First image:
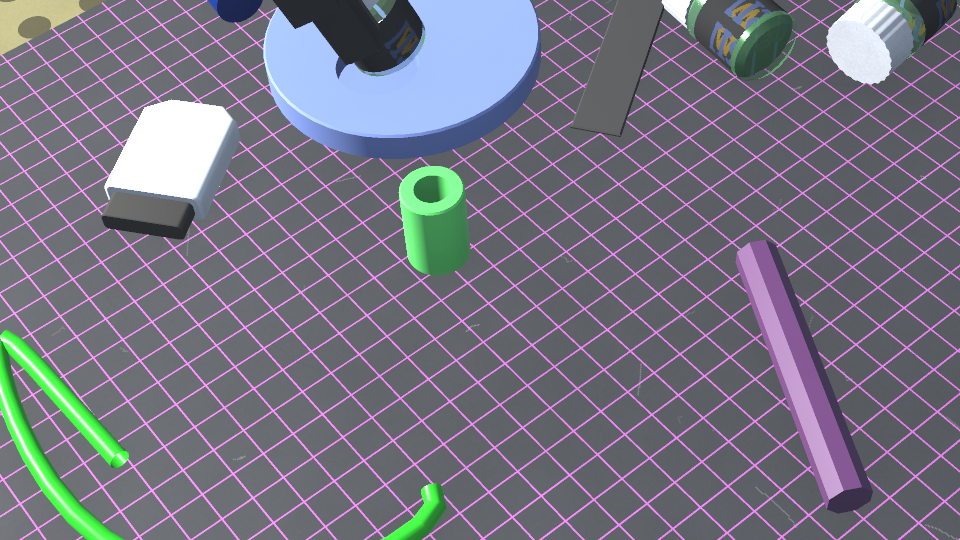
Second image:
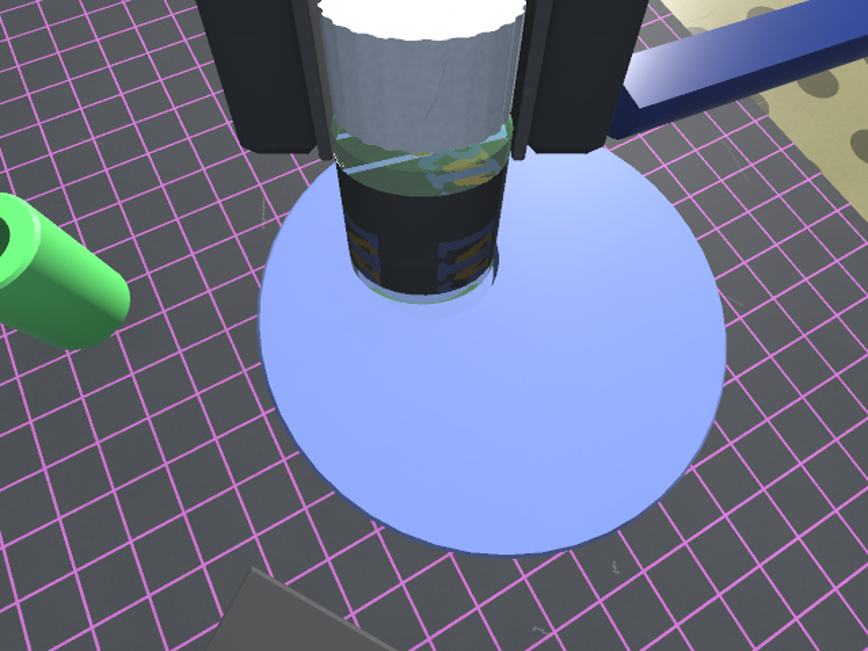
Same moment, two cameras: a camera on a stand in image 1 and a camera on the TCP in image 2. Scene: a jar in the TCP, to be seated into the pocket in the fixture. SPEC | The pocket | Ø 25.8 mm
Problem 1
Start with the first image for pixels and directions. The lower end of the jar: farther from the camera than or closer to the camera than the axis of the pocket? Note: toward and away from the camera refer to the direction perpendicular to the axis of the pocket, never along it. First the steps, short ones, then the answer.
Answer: The first image: bottom at [392, 48], pocket at [377, 65]
The second image: bottom at [422, 259], pocket at [431, 254]
Let g be the gap along the axis, d the offset away from the first image's camera, and s the offset to the right in the first image
s ≈ 5.2 mm
In the first image it looks 4.5 mm out along the axis: 0.73 g + 0.69 d - 0.01 s = 4.5
In the second image it looks -1.5 mm across the axis (right is positive): 1.0 d + 0.08 s = -1.5
Solving: g = 8.0 mm, d = -1.9 mm
Answer: Closer
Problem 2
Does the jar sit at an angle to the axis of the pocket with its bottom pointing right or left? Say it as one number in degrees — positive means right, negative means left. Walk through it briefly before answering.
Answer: Bottom at [392, 48]
10 mm back along its center line: [377, 27]
If it were straight, that would be at [388, 23]
The difference has a component of 11.7 px left
At about 3.35 px/mm, that's 11.7 / 3.35 = 3.5 mm
Its rear end leans asin(3.5 / 10) = 20° that way, so its bottom points right
Answer: 20
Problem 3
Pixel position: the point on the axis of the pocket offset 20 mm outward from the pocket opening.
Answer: [370, 16]
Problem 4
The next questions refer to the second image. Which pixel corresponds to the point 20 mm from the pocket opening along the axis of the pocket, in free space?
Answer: [439, 194]
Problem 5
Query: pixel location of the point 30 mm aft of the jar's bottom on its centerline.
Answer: [422, 83]
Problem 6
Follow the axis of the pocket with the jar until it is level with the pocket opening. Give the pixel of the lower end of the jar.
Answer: [420, 279]
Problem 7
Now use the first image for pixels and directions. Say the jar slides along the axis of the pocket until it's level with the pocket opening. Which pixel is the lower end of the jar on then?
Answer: [394, 67]
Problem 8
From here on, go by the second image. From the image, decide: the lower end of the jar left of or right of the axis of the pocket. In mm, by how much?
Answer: Left, 1.6 mm
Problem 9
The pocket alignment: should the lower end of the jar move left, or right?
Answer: Right
